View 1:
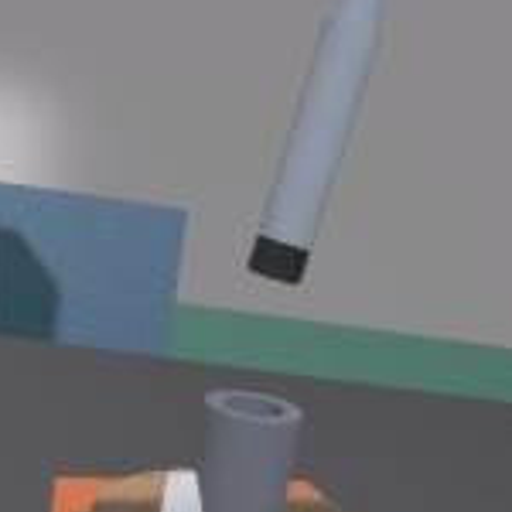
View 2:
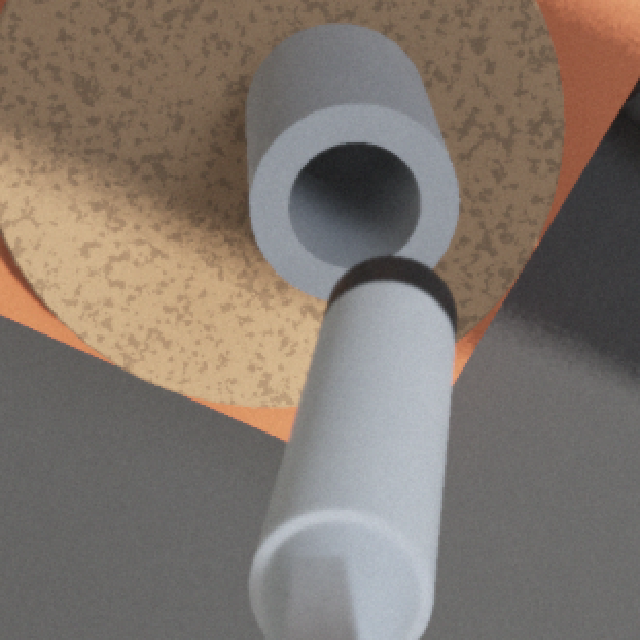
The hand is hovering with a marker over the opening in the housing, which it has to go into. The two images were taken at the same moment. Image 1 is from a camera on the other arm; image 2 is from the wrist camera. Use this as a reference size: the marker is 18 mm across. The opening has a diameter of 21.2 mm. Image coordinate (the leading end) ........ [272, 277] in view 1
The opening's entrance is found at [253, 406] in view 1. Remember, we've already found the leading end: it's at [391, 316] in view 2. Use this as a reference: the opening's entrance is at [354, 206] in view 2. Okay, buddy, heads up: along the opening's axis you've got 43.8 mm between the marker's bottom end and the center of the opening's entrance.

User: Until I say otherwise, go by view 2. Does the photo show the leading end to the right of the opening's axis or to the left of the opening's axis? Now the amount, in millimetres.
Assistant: Right, 2.0 mm

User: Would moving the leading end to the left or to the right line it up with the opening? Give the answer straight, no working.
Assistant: Left

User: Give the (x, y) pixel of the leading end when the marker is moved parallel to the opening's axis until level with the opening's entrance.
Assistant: [368, 206]

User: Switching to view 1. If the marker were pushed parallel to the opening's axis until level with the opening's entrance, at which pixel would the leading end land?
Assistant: [249, 406]

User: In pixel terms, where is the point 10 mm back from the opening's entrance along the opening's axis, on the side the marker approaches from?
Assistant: [258, 377]

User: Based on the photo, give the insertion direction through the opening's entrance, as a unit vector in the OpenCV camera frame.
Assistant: [-0.15, 0.94, 0.32]

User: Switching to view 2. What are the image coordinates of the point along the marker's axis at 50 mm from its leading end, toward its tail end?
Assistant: [363, 470]

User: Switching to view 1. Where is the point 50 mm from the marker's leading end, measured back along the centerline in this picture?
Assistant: [323, 120]

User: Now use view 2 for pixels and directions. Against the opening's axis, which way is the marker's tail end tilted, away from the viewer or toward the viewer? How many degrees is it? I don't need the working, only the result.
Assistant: Toward, 5 deg

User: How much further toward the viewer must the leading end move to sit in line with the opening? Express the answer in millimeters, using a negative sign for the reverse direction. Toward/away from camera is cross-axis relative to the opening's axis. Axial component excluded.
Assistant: +0.5

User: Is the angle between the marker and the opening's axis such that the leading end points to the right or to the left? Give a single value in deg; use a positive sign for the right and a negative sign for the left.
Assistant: +8

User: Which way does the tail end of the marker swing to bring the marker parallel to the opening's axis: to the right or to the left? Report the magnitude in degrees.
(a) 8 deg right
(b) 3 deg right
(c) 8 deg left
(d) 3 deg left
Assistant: a

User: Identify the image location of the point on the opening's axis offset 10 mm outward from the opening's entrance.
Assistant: [359, 228]
